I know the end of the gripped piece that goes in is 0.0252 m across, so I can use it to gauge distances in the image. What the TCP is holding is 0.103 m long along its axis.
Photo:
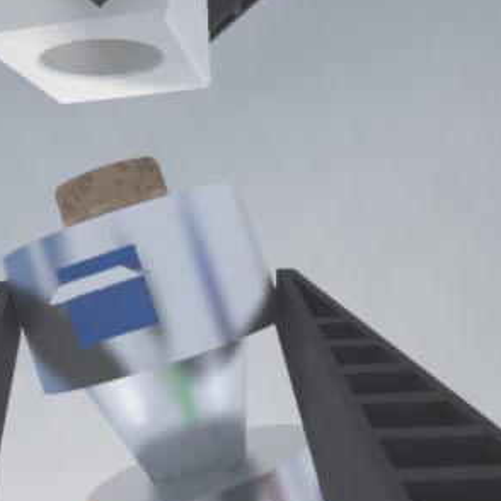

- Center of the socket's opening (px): (100, 61)
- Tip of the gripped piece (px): (105, 175)
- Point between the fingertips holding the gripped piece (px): (146, 301)
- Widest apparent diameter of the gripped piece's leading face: 103 px
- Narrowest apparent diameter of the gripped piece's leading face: 17 px
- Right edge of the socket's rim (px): (160, 59)
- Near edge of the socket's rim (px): (99, 40)
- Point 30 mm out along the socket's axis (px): (105, 187)
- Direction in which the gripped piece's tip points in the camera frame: [-0.31, -0.95, 0.00]
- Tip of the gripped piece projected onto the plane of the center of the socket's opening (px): (100, 55)
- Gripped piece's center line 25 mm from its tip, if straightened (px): (109, 283)
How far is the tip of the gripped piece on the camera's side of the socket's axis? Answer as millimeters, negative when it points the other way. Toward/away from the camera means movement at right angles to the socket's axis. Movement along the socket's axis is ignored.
4.0
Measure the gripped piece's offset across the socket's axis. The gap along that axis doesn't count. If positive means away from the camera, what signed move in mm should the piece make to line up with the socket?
+4.0 mm
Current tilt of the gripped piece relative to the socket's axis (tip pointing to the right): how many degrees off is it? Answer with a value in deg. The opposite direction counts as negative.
-15
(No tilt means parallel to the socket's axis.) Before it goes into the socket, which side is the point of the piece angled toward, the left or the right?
It's angled toward the left.
